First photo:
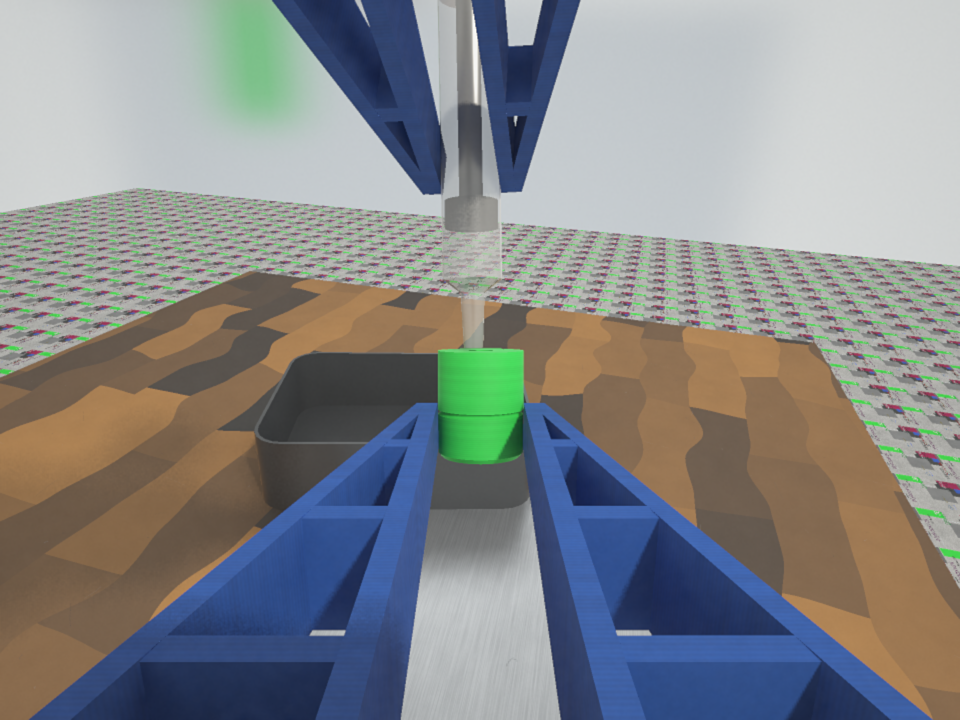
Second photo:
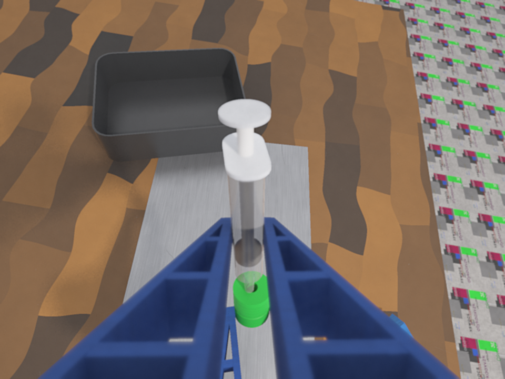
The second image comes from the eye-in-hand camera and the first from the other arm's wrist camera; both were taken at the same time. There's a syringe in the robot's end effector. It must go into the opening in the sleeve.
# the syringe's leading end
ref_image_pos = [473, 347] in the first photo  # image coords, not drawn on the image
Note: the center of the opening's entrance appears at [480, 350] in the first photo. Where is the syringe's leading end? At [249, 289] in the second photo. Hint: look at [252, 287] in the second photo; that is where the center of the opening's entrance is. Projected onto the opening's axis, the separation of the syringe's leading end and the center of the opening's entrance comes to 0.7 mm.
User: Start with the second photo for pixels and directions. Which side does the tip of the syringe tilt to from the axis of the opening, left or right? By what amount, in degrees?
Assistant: 1 degree right
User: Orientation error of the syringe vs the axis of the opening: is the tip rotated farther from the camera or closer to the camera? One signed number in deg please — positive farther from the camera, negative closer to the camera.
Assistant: 0
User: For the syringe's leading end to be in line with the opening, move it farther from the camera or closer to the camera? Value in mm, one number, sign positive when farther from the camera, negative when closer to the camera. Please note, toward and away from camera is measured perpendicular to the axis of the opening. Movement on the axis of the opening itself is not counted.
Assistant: 1.5
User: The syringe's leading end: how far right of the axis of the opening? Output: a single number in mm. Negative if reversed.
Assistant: -1.4
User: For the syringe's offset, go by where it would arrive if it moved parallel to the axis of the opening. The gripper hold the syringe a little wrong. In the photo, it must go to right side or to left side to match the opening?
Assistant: Right side
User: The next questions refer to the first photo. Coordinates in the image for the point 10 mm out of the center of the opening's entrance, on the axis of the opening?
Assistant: [480, 306]
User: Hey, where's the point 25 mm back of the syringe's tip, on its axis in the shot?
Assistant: [471, 234]
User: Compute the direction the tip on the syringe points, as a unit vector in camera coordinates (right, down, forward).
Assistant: [0.02, 1.00, 0.06]
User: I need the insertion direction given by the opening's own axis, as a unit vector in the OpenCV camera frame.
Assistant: [0.00, 1.00, 0.06]
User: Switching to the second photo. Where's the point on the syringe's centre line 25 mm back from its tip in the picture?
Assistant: [248, 258]
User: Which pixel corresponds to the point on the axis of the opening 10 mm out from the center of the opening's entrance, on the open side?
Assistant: [252, 275]
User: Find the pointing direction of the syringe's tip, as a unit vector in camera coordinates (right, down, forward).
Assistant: [0.01, 0.76, 0.65]
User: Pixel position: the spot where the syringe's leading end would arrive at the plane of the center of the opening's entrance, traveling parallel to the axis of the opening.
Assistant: [249, 289]
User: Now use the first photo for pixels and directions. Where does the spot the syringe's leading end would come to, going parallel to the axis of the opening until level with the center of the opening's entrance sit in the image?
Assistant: [473, 350]
